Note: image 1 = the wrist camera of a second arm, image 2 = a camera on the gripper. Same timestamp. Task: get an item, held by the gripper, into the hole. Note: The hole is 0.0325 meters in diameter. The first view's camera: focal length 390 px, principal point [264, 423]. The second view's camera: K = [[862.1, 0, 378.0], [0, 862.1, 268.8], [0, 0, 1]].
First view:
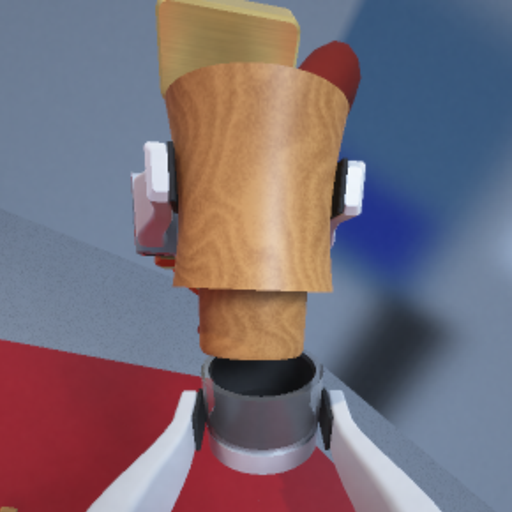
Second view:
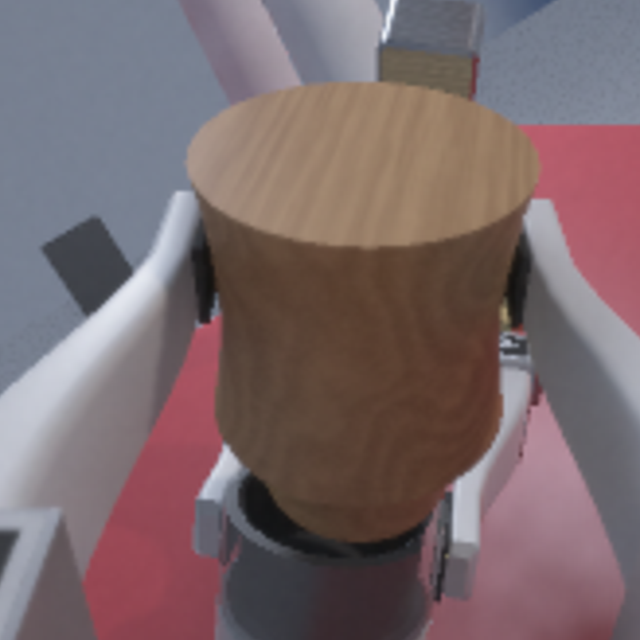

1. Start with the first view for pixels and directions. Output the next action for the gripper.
Tilt the item's tail end 2 degrees left and 18 degrees toward the camera, pivoting on its tip. Shift the item 3 mm right. Then guide it straight in.
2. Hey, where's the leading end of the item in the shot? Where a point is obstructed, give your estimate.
[251, 351]
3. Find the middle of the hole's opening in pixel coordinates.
[262, 367]
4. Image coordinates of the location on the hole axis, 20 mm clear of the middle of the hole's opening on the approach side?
[261, 306]
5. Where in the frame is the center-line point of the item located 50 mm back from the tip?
[256, 165]
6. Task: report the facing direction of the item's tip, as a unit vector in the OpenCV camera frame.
[-0.03, 0.94, 0.33]
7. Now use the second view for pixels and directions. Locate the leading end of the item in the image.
[357, 469]
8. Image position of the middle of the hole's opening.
[336, 497]
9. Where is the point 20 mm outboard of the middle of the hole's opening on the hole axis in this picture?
[347, 394]
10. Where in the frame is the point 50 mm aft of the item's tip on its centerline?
[362, 226]
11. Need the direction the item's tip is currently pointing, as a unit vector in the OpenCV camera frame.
[-0.03, 0.82, 0.57]
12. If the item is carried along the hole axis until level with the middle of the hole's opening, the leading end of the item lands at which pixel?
[354, 498]
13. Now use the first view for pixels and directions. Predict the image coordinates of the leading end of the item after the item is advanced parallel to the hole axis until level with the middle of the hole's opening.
[252, 368]
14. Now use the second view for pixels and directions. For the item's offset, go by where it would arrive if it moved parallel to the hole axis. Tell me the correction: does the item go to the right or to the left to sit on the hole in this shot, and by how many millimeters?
To the left, 3 millimeters
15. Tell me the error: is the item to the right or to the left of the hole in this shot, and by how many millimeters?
To the right, 3 millimeters
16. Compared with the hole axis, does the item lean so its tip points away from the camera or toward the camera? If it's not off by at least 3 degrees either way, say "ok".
away
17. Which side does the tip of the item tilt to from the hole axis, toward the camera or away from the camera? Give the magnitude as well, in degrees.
away, 18 degrees
